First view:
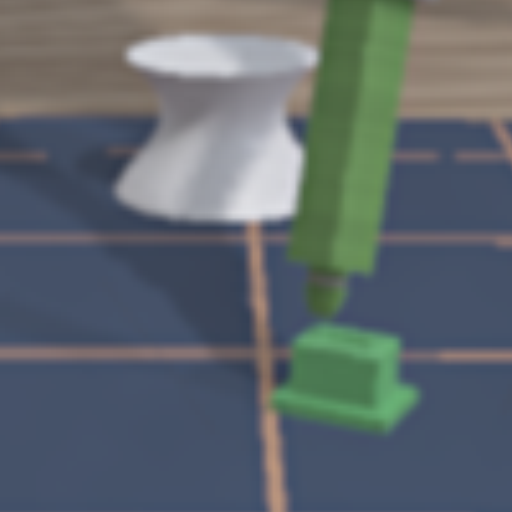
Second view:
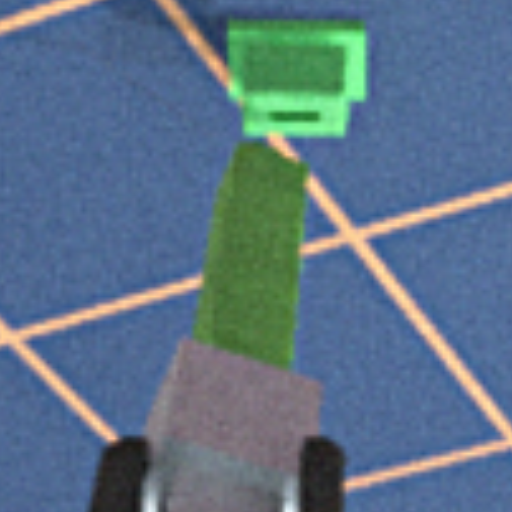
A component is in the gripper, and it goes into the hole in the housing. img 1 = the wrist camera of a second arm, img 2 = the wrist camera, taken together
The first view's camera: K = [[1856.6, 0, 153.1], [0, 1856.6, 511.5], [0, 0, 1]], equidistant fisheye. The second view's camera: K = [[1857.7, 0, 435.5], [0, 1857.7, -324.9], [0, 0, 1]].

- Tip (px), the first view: x=320, y=316
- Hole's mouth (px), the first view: x=346, y=338
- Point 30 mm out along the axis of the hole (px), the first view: x=353, y=96
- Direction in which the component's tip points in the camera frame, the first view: [-0.15, 0.97, 0.17]
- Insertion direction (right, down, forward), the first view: [0.01, 0.90, 0.45]
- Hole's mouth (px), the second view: x=293, y=116
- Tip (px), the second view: x=266, y=147
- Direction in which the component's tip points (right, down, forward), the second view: [-0.02, -0.31, 0.95]
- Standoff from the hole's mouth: 2.9 mm
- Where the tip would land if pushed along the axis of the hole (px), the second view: x=268, y=126
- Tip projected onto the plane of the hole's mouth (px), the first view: x=319, y=339
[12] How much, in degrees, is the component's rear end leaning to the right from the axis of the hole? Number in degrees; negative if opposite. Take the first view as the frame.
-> +8
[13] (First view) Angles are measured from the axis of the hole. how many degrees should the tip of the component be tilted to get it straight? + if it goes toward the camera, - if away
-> -17°
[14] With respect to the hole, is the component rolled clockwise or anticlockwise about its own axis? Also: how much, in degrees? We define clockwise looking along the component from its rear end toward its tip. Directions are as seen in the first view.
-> Hard to tell from this view: somewhere between 37° clockwise and 7° clockwise. I'd look again from closer, or from another side.
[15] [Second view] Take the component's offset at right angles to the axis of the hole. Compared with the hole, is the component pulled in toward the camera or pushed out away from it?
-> Pushed out
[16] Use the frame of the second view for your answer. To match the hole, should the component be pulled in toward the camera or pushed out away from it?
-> Pulled in
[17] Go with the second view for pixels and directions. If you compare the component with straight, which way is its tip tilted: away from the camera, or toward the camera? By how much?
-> Away from the camera, 19 degrees
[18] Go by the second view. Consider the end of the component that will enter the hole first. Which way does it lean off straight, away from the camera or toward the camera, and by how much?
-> Away from the camera, 19°
